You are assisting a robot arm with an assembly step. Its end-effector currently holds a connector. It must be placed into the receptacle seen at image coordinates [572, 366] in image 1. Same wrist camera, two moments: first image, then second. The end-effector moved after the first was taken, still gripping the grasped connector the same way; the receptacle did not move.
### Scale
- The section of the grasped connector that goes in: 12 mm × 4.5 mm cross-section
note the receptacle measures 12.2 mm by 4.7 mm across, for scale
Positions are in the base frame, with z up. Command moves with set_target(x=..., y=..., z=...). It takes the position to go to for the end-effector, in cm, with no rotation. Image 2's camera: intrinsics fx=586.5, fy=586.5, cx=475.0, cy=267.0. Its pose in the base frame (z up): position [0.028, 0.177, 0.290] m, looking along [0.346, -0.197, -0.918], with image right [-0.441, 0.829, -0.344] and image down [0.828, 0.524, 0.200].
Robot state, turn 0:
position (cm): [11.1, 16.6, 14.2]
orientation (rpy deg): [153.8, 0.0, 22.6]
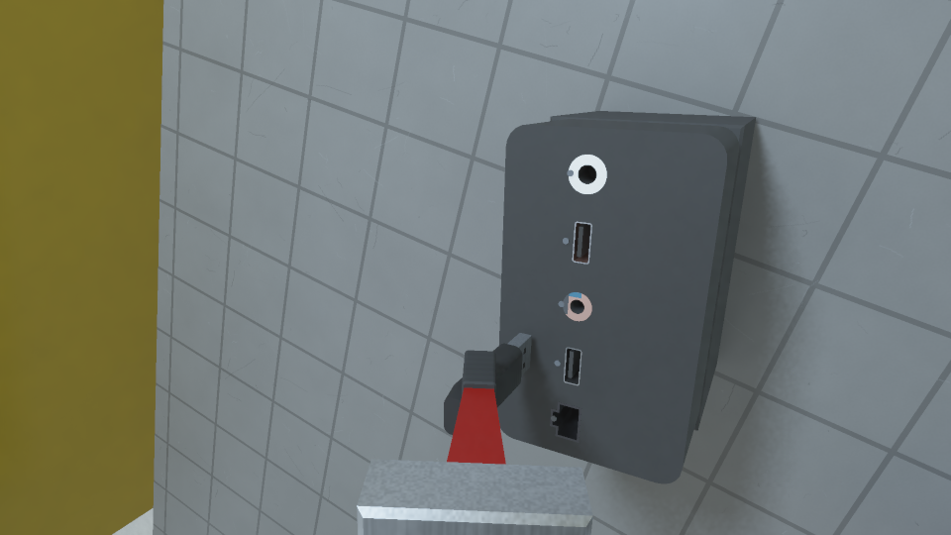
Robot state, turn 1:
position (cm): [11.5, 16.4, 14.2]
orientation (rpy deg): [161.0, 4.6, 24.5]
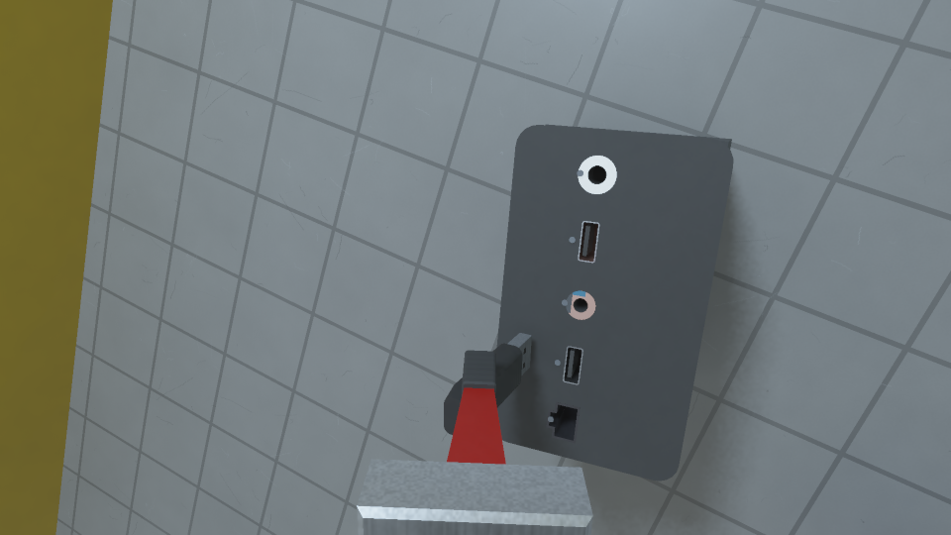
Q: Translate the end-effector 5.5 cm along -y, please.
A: set_target(x=11.5, y=10.9, z=14.2)

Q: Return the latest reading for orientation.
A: [161.0, 4.6, 24.5]

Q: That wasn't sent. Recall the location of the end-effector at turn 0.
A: [11.1, 16.6, 14.2]
